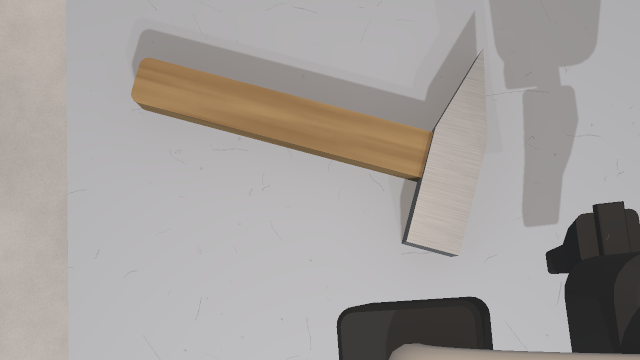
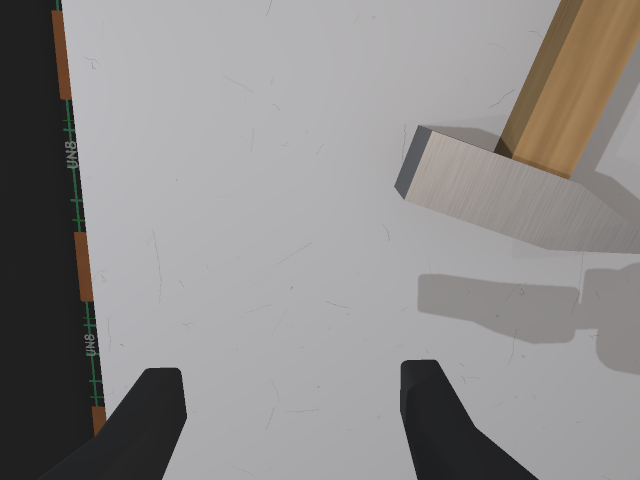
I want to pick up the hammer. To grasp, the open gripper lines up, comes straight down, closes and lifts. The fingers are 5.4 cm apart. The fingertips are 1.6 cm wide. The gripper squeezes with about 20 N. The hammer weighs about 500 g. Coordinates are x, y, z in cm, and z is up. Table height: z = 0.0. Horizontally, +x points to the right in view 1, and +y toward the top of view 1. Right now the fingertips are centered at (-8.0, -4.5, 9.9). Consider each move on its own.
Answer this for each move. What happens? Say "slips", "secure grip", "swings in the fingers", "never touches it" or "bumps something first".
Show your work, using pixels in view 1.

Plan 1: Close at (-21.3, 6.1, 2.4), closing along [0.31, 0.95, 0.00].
Open fingertips: (243, 165) and (278, 65)
Their height above the table: 2.4 cm
Way in: clear.
Between the pads: nothing. They close 0.4 cm short of it.
Answer: never touches it

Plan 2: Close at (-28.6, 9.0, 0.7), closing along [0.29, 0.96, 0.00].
Open fingertips: (108, 113) and (140, 16)
Their height above the table: 0.7 cm
Way in: clear.
Between the pads: nothing. They close 0.3 cm to the side of it.
Answer: never touches it
